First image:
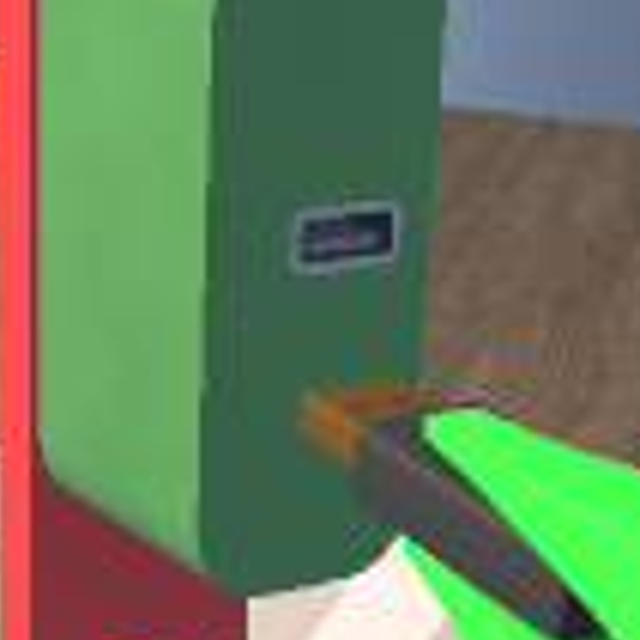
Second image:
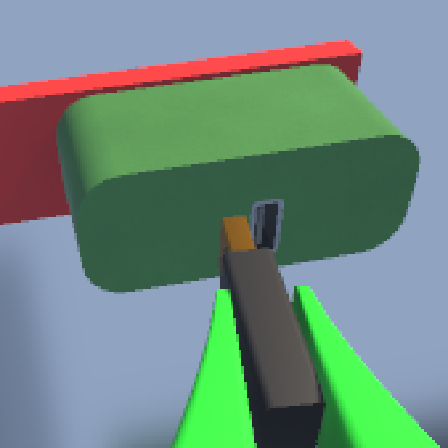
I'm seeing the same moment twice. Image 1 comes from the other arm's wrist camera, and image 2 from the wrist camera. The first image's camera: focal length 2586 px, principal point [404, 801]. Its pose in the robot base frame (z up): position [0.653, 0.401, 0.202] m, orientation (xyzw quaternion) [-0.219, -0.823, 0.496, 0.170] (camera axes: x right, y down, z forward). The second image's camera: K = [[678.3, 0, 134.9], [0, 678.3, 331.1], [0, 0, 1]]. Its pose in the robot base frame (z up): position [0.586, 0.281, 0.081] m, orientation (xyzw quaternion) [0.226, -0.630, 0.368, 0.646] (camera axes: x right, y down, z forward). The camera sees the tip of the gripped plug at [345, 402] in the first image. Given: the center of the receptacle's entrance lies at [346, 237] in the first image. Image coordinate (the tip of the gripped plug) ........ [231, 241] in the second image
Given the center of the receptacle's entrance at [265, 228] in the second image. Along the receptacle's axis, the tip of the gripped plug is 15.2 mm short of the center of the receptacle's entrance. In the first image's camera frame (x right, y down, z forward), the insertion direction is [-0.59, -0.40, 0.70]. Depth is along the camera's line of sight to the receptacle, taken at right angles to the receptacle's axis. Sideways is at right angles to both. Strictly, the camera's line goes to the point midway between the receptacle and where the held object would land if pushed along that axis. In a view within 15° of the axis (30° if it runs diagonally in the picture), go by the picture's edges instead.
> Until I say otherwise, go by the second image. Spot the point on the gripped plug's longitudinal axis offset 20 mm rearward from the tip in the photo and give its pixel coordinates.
[253, 314]
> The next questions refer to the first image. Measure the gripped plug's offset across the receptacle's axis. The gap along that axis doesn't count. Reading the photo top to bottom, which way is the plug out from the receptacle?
Toward the bottom
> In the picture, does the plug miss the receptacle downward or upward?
It misses downward in the picture.
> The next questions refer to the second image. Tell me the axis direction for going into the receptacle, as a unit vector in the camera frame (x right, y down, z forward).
[-0.19, -0.68, 0.71]
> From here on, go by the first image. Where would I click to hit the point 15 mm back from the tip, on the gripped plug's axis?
[430, 460]
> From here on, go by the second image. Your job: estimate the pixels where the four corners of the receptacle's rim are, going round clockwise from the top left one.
[256, 205], [279, 202], [273, 249], [252, 252]
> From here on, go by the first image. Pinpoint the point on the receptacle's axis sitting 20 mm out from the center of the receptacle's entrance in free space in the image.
[455, 284]
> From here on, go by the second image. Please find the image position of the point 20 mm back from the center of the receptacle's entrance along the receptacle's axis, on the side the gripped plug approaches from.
[298, 286]
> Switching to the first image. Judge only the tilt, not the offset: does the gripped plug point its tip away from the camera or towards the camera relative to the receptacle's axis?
Towards
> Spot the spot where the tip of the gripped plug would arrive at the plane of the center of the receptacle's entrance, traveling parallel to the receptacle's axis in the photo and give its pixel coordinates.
[266, 362]
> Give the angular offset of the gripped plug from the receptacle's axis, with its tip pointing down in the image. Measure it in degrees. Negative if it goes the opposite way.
-5
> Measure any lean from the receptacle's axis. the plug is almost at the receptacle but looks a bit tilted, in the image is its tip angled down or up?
its tip is angled up.
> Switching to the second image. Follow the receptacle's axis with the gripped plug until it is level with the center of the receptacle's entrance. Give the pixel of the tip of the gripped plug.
[209, 198]
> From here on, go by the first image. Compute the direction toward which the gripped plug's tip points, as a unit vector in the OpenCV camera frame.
[-0.60, -0.49, 0.64]
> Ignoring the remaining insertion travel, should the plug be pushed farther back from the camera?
Yes.
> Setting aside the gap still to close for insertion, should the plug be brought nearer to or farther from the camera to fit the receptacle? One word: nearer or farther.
farther
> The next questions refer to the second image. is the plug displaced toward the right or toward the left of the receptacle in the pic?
toward the left
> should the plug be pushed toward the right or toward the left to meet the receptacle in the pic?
toward the right
